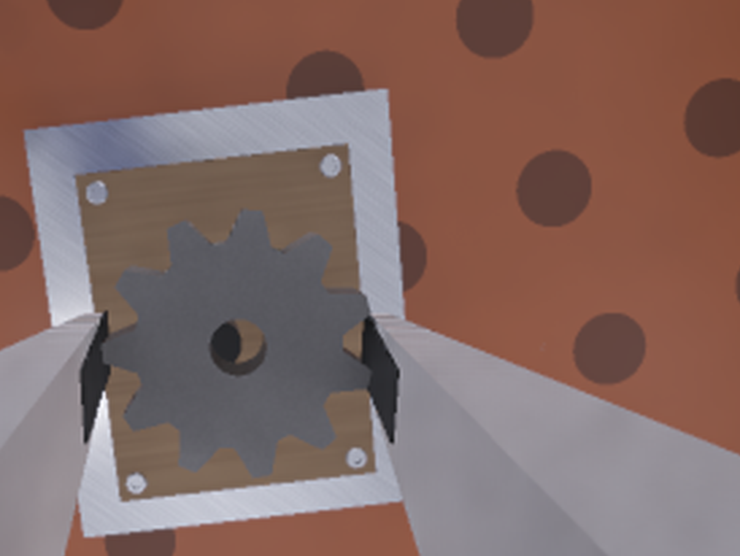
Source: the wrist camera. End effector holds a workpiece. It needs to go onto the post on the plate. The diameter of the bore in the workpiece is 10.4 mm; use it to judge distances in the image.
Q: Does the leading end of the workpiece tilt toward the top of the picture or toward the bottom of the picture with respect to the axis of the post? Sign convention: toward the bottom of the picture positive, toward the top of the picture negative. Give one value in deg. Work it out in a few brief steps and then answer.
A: Leading end at (236, 336)
10 mm back along its center line: (237, 344)
If it were straight, that would be at (238, 345)
The difference has a component of 0.5 px toward the top of the picture
At about 5.32 px/mm, that's 0.5 / 5.32 = 0.1 mm
Its tail end leans asin(0.1 / 10) = 1° that way, so its leading end points toward the bottom of the picture
Answer: 1
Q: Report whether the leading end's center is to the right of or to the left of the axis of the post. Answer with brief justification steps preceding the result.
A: Leading end at (236, 336), post at (217, 344)
Gap along the axis ≈ 4.2 mm
Pushed straight on, it lands at (235, 333)
Its miss has a component of 18.7 px to the right
Scale that way ≈ 4.95 px/mm
Offset = 18.7 / 4.95 = 3.8 mm
Answer: Right
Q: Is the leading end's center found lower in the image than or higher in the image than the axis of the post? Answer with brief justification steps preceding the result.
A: Leading end at (236, 336), post at (217, 344)
Gap along the axis ≈ 4.2 mm
Pushed straight on, it lands at (235, 333)
Its miss has a component of 11.4 px toward the top of the picture
Scale that way ≈ 4.89 px/mm
Offset = 11.4 / 4.89 = 2.3 mm
Answer: Higher
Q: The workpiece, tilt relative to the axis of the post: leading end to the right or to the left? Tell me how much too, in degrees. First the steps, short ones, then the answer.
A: Leading end at (236, 336)
10 mm back along its center line: (237, 344)
If it were straight, that would be at (238, 345)
The difference has a component of 1.0 px to the left
At about 5.4 px/mm, that's 1.0 / 5.4 = 0.2 mm
Its tail end leans asin(0.2 / 10) = 1° that way, so its leading end points to the right
Answer: Right, 1°
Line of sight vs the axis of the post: 10°
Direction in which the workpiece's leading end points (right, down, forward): [0.00, -0.16, 0.99]
